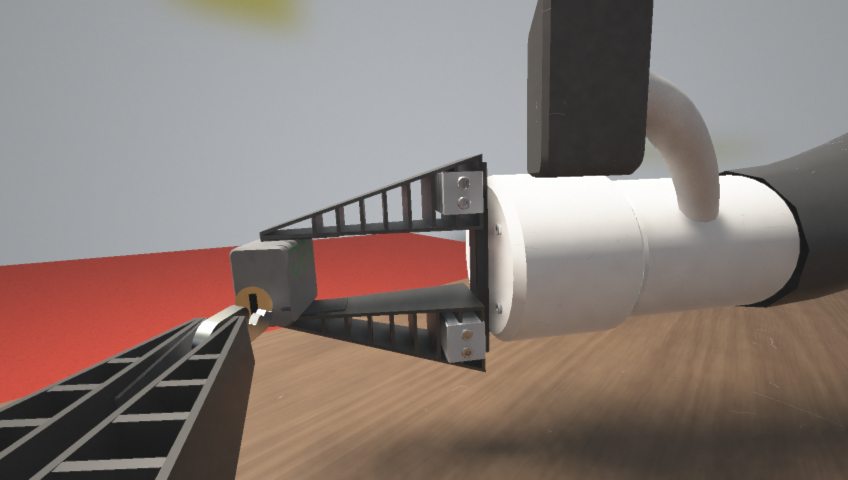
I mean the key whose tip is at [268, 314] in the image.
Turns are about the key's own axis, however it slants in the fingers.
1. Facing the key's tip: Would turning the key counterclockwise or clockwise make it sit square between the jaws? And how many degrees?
Clockwise, 11°
